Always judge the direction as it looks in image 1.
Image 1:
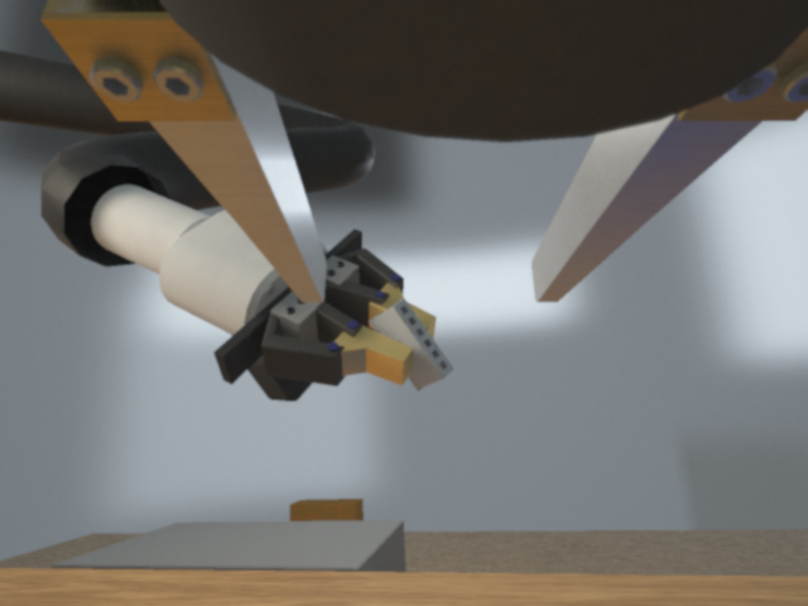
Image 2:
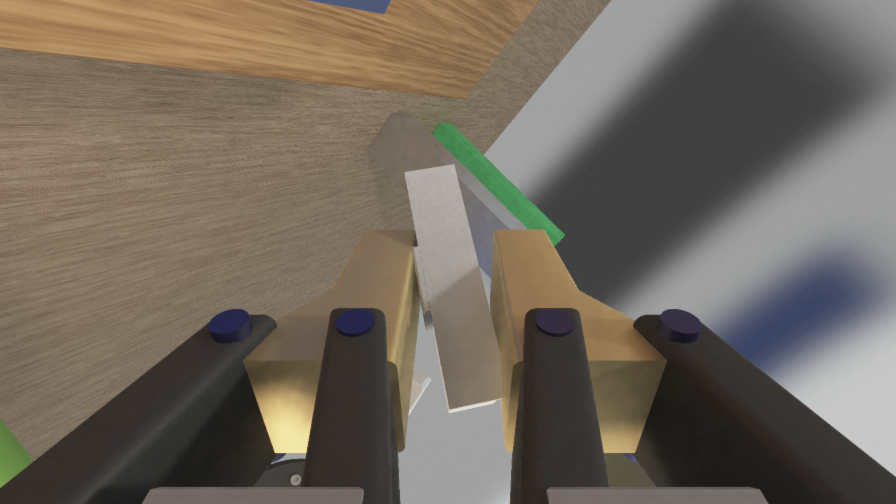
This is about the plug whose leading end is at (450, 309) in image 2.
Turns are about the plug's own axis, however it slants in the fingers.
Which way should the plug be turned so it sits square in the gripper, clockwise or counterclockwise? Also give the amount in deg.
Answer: 12° counterclockwise
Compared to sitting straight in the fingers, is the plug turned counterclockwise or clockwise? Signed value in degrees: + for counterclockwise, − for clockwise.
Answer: -12
